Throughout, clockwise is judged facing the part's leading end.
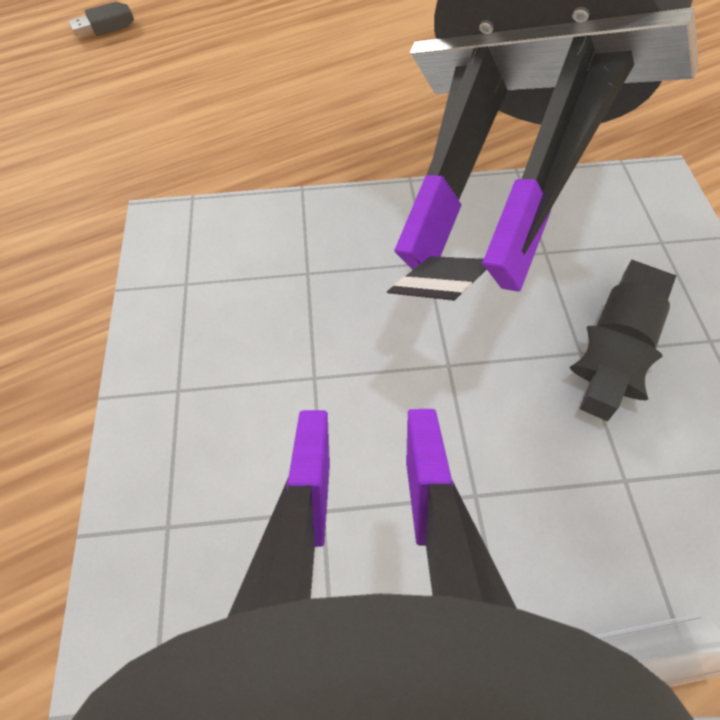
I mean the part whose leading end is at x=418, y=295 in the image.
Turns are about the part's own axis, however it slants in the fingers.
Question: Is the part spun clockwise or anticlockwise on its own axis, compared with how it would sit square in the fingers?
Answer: Anticlockwise
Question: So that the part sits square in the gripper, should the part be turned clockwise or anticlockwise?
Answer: Clockwise
